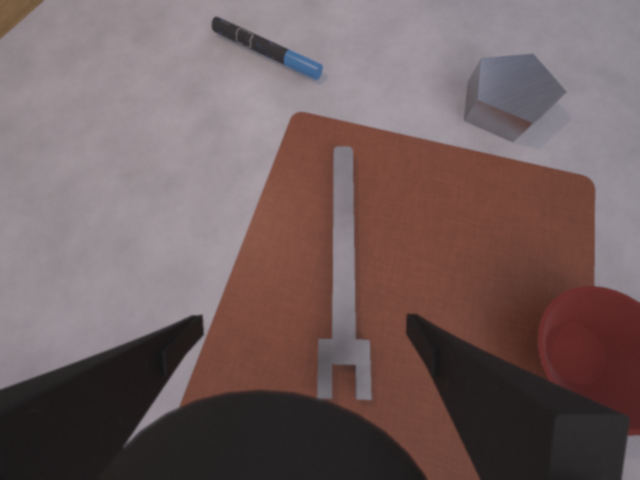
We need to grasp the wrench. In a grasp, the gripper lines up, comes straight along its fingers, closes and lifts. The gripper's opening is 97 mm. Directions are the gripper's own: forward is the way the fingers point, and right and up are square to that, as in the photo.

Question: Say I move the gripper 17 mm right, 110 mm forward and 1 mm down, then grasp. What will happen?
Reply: It's held firmly, and lifts cleanly.

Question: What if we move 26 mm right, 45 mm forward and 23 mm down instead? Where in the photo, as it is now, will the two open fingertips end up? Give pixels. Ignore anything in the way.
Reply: (275, 328) and (426, 328)

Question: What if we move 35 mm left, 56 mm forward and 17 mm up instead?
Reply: (184, 265) and (329, 263)
